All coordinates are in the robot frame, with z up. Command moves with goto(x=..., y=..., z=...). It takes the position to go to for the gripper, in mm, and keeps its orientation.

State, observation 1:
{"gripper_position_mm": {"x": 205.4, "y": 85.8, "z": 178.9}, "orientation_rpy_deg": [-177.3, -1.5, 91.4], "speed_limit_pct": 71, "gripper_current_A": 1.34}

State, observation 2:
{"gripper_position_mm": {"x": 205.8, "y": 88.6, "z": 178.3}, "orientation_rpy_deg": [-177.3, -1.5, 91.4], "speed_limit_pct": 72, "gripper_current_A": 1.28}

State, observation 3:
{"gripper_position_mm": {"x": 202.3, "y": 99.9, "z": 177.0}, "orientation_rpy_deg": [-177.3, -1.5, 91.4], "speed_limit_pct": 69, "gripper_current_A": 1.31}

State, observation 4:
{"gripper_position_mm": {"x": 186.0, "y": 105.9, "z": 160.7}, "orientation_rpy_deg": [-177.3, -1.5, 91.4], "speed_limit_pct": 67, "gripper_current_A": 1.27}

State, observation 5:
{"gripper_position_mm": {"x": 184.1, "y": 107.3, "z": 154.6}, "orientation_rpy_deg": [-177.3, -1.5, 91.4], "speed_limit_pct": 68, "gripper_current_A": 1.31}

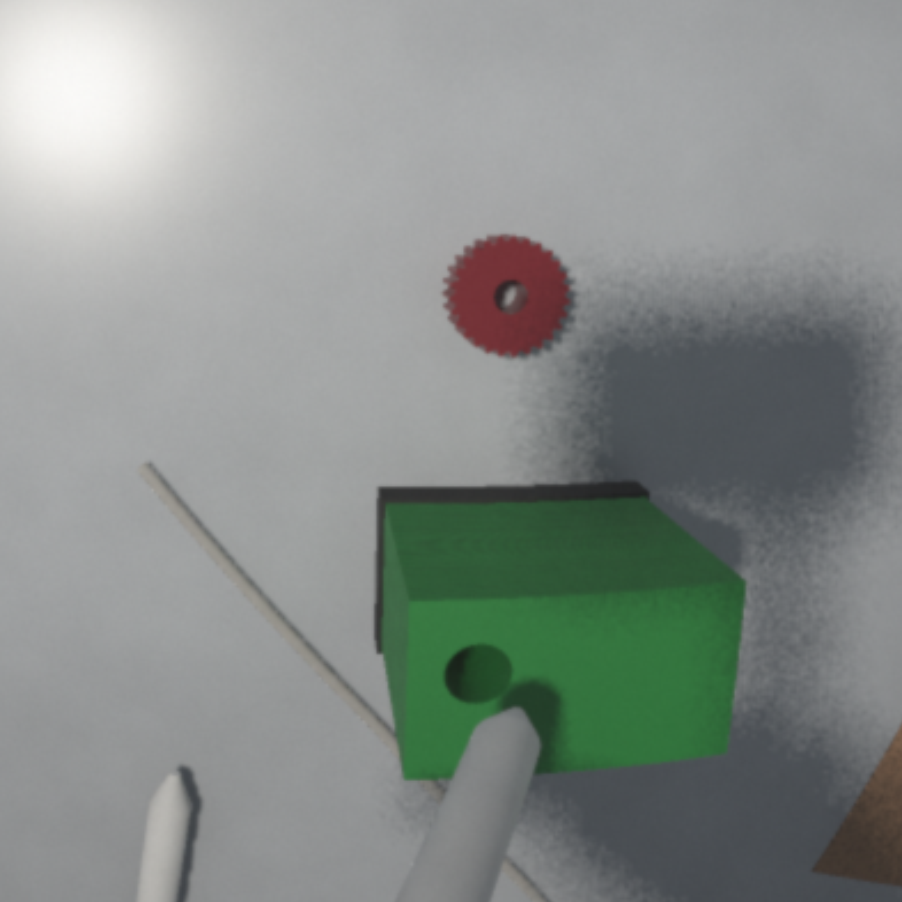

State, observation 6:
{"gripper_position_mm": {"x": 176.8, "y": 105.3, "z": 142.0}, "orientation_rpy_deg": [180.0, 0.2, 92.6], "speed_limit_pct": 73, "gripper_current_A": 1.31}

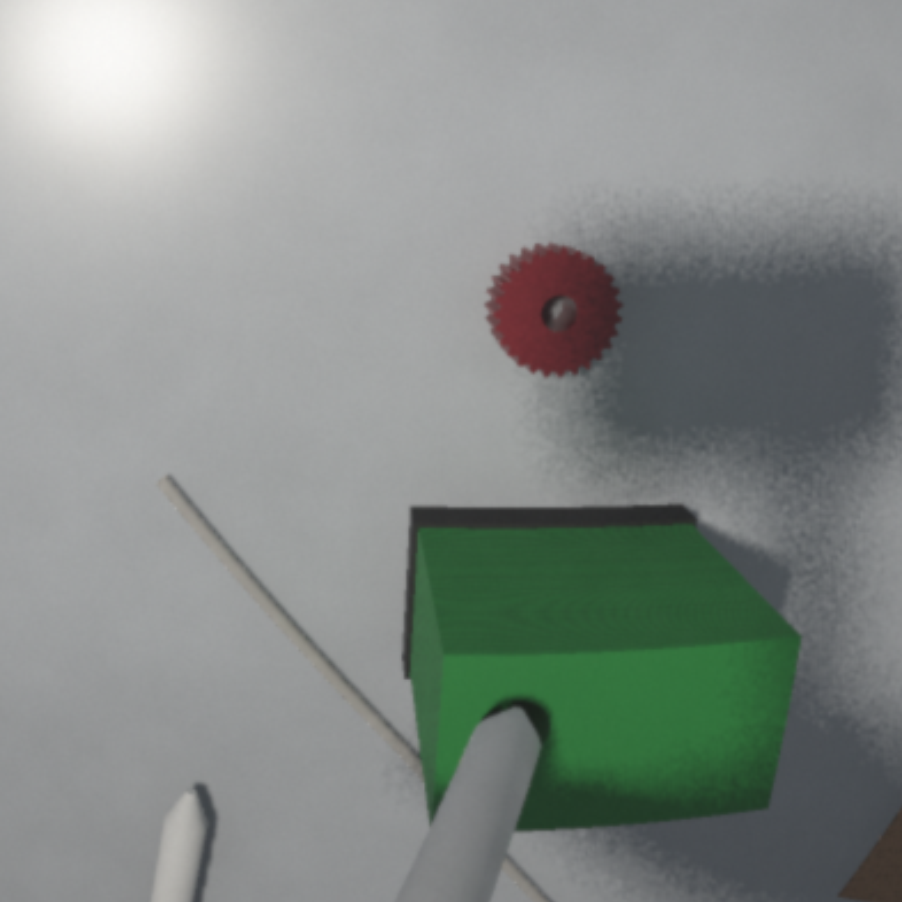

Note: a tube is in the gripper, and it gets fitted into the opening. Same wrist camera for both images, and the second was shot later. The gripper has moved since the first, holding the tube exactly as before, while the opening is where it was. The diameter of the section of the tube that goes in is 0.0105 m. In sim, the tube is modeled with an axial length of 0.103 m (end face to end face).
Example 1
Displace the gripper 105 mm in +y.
goto(x=176.8, y=210.3, z=142.0)
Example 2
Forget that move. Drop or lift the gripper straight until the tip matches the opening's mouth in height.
goto(x=176.8, y=105.3, z=140.1)
